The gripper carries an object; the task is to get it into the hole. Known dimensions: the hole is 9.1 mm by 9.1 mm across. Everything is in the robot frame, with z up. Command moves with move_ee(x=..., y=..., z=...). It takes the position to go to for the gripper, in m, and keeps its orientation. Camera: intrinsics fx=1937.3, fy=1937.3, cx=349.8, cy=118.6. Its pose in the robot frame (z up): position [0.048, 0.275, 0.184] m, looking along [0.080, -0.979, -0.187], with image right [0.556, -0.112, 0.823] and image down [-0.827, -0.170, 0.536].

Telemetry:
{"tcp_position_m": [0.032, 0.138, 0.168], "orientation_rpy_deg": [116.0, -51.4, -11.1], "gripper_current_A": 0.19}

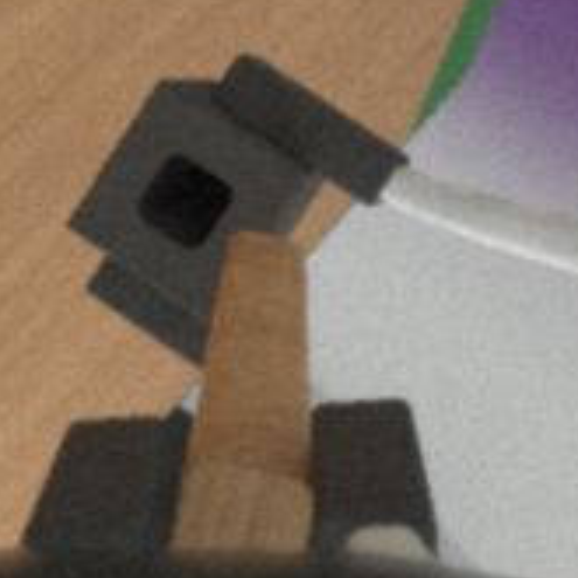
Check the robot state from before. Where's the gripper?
[0.032, 0.138, 0.168]
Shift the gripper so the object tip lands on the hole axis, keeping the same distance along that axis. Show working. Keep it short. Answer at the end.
Now at [0.032, 0.138, 0.168]
Move by [0.000, 0.002, -0.012]
x: 0.032 + 0.000 = 0.032
y: 0.138 + 0.002 = 0.140
z: 0.168 - 0.012 = 0.156
Answer: move_ee(x=0.032, y=0.140, z=0.156)
